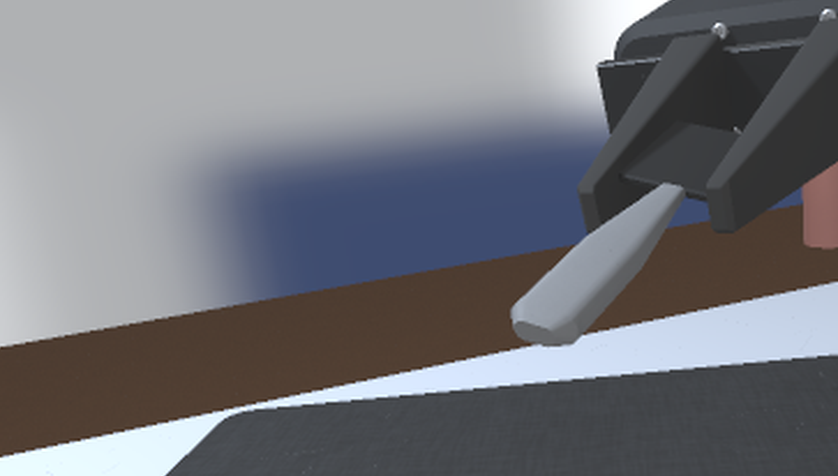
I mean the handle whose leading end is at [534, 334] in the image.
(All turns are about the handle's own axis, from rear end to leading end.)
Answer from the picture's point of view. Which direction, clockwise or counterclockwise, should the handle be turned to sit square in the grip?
counterclockwise
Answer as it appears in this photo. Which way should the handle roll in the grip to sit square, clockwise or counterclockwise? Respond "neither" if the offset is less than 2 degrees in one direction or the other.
counterclockwise
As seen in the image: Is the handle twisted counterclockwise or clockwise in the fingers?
clockwise
